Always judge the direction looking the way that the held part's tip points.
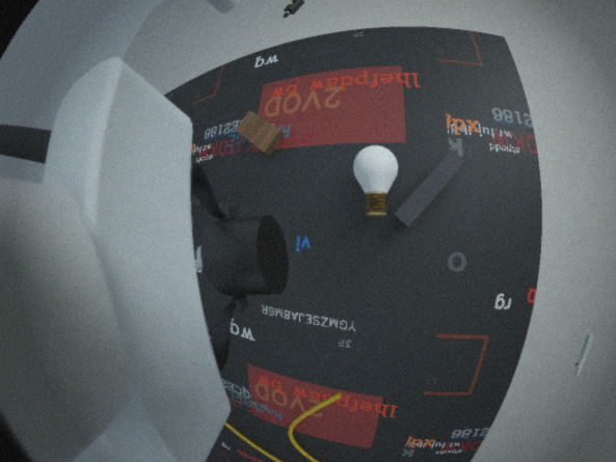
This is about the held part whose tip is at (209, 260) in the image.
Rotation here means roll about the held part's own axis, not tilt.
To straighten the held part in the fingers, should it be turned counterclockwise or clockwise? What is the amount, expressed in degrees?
17° counterclockwise
